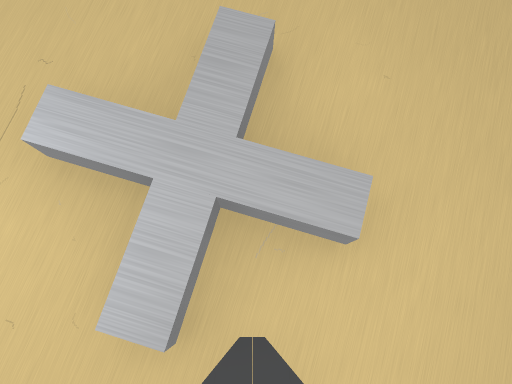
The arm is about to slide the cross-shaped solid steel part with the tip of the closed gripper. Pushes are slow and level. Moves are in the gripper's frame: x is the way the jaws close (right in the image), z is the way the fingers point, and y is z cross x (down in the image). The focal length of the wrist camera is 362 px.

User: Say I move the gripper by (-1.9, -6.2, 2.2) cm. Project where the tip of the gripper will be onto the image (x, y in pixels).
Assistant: (205, 179)

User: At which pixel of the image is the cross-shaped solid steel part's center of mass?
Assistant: (199, 165)

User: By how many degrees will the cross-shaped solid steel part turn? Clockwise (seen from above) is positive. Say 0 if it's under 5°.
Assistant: 0

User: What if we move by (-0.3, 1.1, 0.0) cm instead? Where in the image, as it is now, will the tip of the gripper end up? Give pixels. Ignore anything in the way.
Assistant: (242, 381)

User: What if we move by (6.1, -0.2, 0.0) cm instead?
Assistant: (419, 345)
